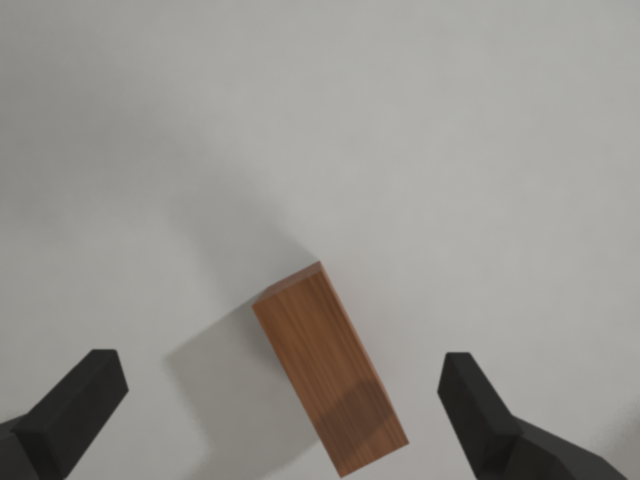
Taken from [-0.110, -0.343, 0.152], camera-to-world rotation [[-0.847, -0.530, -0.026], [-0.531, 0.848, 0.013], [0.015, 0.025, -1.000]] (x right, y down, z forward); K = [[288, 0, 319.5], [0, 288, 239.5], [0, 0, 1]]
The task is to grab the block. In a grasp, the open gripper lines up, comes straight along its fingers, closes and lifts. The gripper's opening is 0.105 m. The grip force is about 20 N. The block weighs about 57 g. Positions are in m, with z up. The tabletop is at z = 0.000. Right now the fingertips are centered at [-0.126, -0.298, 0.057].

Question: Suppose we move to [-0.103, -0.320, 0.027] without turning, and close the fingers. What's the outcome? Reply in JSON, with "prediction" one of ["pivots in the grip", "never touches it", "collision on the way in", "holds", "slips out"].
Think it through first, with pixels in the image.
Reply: Open fingertips: [150, 266] and [394, 269]
Their height above the table: 0.027 m
Way in: clear.
The fingers overlap it by 0.017 m from their tips.
They meet a corner or a slope.
That's too steep for friction to hold.
Answer: {"prediction": "slips out"}

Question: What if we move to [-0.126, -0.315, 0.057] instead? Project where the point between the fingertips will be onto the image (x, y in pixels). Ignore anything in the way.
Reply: [310, 328]

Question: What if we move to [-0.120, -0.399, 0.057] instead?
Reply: [431, 105]

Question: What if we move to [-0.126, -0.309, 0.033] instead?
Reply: [304, 320]

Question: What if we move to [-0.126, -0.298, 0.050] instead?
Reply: [285, 362]

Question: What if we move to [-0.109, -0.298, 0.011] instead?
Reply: [264, 308]
